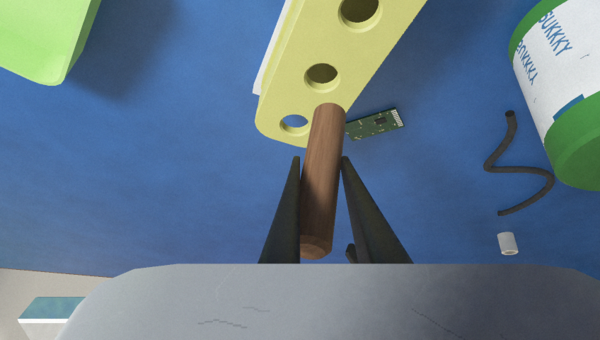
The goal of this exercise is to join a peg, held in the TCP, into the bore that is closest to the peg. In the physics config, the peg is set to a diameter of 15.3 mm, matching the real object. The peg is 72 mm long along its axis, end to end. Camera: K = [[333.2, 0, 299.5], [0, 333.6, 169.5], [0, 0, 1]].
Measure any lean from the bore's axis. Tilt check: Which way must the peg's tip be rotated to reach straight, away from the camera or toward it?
The tip must be rotated 4° toward the camera.
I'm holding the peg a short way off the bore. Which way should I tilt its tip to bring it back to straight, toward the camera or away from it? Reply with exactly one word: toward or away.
toward
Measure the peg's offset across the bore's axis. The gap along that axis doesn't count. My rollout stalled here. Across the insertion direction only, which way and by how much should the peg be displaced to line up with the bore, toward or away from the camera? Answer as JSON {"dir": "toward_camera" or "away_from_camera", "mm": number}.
{"dir": "toward_camera", "mm": 1.6}
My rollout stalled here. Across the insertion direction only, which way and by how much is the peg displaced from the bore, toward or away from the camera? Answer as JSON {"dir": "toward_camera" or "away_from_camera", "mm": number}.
{"dir": "away_from_camera", "mm": 1.6}
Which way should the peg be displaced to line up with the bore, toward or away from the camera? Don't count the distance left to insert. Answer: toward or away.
toward
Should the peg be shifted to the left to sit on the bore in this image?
Yes
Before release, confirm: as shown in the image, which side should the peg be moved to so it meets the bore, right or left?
Left
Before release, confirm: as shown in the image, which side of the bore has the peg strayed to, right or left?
Right
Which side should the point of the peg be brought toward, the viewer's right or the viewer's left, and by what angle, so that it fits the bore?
The viewer's left, 6°
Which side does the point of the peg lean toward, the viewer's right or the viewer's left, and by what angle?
The viewer's right, 6°
